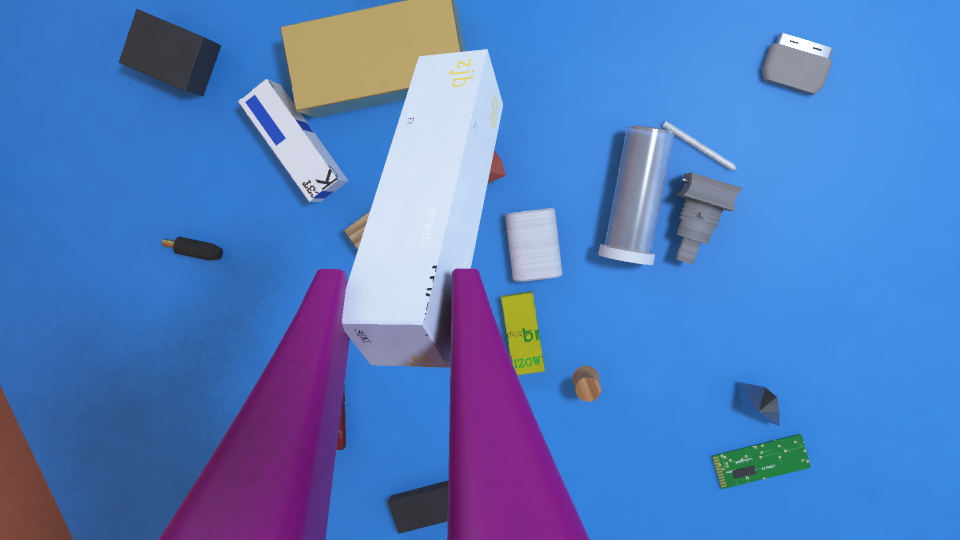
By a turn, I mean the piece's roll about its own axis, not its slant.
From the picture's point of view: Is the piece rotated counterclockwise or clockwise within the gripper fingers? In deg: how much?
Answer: Counterclockwise, 14.6°
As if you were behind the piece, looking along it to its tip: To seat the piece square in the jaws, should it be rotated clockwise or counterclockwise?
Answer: Clockwise
